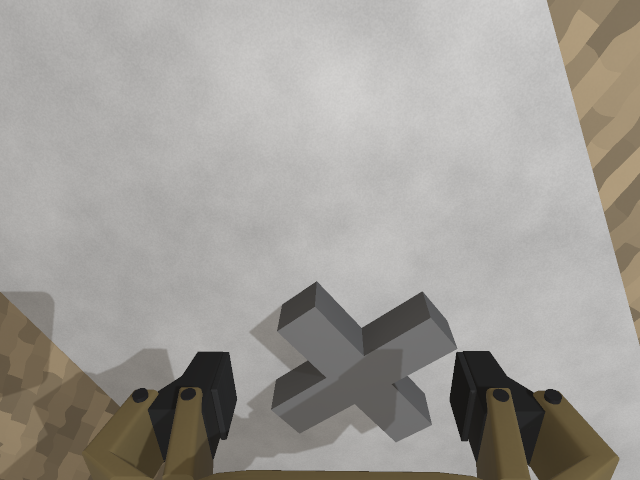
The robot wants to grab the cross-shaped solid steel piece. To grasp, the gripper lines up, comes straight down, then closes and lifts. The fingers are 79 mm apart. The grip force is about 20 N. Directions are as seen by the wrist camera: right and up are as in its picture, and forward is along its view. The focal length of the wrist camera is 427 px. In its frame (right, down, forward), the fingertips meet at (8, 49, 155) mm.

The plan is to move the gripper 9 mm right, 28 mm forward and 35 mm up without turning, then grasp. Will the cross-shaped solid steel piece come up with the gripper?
No
